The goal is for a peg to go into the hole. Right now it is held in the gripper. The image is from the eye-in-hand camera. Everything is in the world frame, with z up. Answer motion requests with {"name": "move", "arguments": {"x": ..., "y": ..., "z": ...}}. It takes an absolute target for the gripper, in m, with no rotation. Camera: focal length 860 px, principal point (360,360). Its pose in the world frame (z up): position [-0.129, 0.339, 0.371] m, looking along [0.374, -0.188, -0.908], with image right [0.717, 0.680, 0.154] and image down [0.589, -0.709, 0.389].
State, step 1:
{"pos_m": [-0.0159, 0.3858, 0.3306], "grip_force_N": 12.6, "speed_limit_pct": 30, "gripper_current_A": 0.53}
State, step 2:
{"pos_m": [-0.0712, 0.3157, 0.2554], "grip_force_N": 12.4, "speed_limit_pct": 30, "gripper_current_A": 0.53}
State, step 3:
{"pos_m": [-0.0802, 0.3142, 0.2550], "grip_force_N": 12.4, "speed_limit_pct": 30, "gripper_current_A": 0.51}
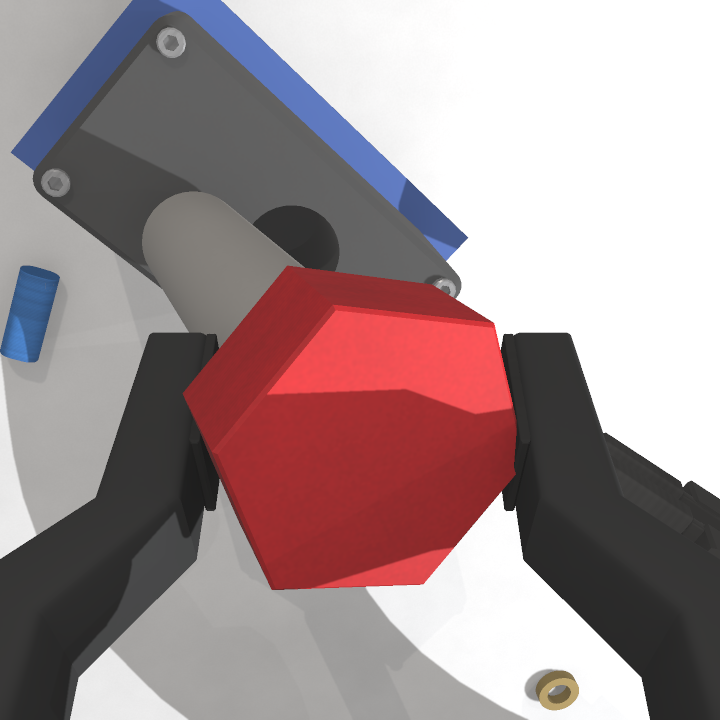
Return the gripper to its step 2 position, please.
{"name": "move", "arguments": {"x": -0.0712, "y": 0.3157, "z": 0.2554}}
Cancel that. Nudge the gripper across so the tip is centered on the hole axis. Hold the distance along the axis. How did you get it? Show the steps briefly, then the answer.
Now at [-0.0802, 0.3142, 0.2550]
Move by [0.0213, 0.0121, 0.0000]
x: -0.0802 + 0.0213 = -0.0589
y: 0.3142 + 0.0121 = 0.3263
z: 0.2550 + 0.0000 = 0.2550
Final answer: {"name": "move", "arguments": {"x": -0.0589, "y": 0.3263, "z": 0.2550}}
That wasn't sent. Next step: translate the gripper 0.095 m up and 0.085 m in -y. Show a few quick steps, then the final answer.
Now at [-0.0802, 0.3142, 0.2550]
Move by [0.0000, -0.0850, 0.0950]
x: -0.0802 + 0.0000 = -0.0802
y: 0.3142 - 0.0850 = 0.2292
z: 0.2550 + 0.0950 = 0.3500
Final answer: {"name": "move", "arguments": {"x": -0.0802, "y": 0.2292, "z": 0.3500}}
